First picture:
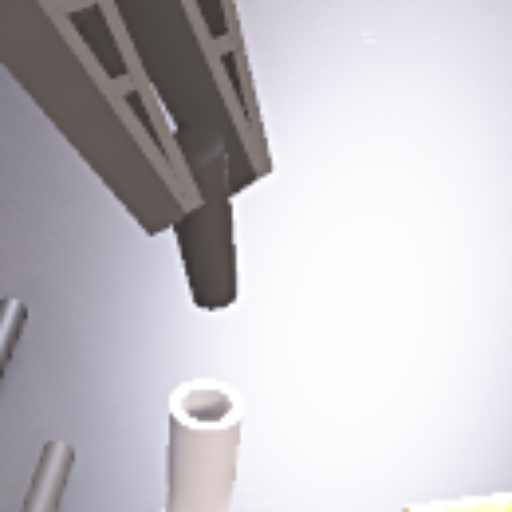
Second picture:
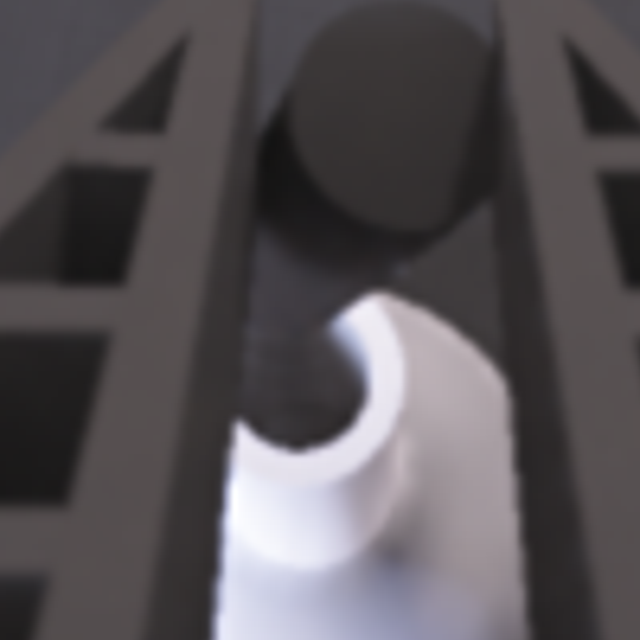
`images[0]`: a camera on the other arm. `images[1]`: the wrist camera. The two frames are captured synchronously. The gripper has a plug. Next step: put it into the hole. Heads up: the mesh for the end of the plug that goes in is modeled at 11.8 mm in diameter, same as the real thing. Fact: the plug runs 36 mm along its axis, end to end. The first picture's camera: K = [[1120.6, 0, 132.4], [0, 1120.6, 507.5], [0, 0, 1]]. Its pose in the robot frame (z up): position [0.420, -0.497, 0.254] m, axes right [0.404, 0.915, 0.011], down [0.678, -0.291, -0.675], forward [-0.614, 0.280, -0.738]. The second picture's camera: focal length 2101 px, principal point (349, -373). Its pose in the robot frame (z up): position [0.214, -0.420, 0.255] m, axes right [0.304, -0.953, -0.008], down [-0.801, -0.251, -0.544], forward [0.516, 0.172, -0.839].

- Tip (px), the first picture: (215, 293)
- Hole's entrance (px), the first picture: (206, 404)
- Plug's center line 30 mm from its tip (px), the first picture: (195, 175)
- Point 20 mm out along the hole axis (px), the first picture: (212, 335)
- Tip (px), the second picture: (286, 263)
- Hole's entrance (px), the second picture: (299, 375)
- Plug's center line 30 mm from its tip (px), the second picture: (379, 144)
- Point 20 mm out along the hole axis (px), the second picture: (291, 307)
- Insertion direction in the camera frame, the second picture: [0.01, 0.54, 0.84]
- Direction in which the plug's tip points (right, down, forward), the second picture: [-0.20, 0.48, 0.85]
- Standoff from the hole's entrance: 31 mm
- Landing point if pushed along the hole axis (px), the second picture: (299, 375)
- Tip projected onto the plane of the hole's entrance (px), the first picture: (206, 404)
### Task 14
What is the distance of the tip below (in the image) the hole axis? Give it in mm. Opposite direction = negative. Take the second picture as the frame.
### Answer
0
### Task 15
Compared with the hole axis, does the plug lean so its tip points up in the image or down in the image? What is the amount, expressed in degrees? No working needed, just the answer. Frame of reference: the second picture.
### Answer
Up, 3 degrees
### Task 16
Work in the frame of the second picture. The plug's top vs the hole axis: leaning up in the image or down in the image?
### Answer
Down
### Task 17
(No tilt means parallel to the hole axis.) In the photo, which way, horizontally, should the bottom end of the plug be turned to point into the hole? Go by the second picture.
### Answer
Right
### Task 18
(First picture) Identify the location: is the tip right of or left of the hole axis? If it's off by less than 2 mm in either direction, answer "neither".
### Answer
neither
